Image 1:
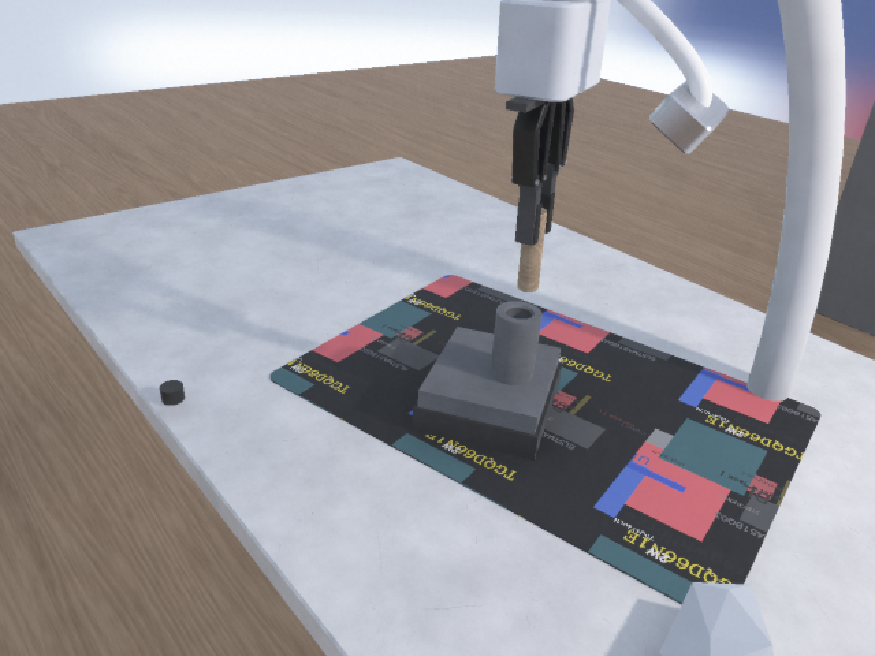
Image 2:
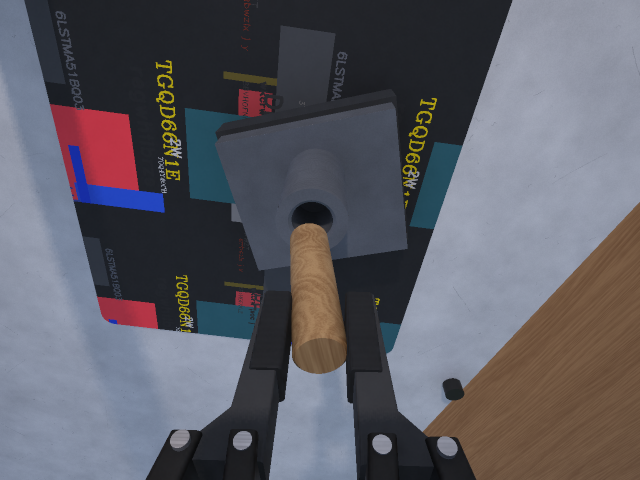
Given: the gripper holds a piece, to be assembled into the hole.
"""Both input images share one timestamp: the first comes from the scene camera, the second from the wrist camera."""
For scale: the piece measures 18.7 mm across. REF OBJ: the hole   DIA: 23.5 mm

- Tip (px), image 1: (527, 287)
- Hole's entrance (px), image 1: (519, 311)
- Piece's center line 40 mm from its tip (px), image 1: (531, 247)
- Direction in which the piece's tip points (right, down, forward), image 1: [-0.01, 0.81, 0.58]
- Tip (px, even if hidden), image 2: (308, 238)
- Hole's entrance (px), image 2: (312, 222)
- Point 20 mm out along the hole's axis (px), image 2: (310, 241)
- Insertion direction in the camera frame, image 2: [0.04, -0.53, 0.85]
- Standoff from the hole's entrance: 26 mm
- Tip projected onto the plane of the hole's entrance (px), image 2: (311, 214)
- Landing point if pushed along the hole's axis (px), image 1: (524, 313)
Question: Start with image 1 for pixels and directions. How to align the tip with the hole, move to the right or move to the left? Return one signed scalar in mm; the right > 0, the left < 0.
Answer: -5
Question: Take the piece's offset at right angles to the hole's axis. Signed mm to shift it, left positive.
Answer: 5 mm
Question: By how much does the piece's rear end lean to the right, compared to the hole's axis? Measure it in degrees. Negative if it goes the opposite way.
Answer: -1.3
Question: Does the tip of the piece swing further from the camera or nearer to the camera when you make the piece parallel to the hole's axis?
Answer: Nearer
